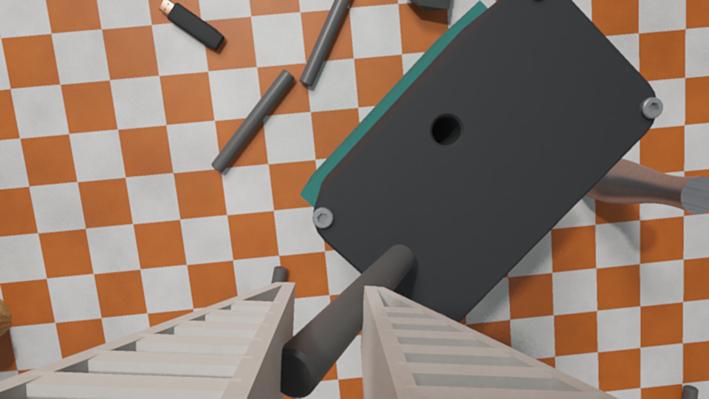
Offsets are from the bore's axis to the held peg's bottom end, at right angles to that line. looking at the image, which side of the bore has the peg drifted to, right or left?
left
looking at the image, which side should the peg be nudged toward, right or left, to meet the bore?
right
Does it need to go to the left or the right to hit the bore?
right
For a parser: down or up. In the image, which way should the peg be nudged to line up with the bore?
up
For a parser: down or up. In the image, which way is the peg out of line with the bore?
down
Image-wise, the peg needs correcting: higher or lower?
Higher
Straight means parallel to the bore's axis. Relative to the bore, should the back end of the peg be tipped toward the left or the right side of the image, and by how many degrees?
Toward the right side, 22 degrees
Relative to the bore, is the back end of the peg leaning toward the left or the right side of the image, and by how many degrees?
Toward the left side, 22 degrees
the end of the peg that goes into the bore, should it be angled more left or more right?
left
